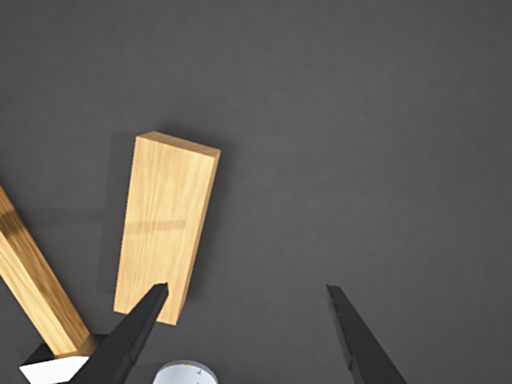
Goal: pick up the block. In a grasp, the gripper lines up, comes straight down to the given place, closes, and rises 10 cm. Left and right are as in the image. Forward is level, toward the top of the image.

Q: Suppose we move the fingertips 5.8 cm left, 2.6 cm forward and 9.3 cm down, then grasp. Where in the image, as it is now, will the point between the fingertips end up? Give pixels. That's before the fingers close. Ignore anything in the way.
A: (174, 173)

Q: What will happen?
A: It's held firmly, and lifts cleanly.

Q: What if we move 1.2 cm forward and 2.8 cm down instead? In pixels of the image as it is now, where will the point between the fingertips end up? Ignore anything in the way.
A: (249, 233)

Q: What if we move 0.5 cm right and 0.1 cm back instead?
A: (257, 291)

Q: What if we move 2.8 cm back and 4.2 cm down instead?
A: (251, 280)

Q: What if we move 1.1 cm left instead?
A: (221, 288)
